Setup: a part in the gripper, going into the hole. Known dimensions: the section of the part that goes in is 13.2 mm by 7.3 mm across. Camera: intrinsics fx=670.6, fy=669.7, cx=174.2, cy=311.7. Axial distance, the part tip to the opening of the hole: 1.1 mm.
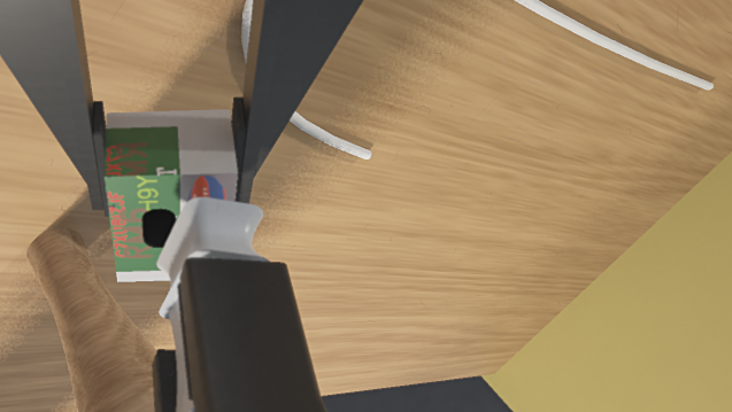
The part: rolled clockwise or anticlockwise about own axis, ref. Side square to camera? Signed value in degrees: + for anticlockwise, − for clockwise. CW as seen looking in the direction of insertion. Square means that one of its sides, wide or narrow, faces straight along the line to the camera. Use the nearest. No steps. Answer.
-22
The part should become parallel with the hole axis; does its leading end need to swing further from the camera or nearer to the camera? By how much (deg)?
further, 5 degrees
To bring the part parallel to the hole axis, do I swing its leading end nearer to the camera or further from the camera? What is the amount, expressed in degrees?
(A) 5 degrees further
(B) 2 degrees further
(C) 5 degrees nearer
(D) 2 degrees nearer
A
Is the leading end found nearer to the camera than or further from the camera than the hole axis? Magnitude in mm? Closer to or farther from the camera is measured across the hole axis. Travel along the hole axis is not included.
nearer, 14.0 mm
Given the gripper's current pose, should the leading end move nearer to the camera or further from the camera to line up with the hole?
further
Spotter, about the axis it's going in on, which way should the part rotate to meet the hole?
Counterclockwise
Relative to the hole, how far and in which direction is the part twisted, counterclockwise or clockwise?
It's twisted 17° clockwise.
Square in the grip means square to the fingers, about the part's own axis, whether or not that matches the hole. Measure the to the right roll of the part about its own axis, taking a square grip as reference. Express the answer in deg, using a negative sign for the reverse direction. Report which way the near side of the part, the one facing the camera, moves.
+6
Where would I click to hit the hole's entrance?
[159, 228]
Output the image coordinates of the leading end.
[202, 188]
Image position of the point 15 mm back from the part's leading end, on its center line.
[207, 241]
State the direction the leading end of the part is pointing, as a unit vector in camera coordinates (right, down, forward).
[-0.05, -0.86, 0.50]
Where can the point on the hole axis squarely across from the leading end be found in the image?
[159, 232]
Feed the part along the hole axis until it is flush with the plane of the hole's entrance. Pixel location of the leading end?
[202, 185]
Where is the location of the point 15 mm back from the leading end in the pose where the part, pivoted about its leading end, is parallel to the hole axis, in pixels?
[206, 237]
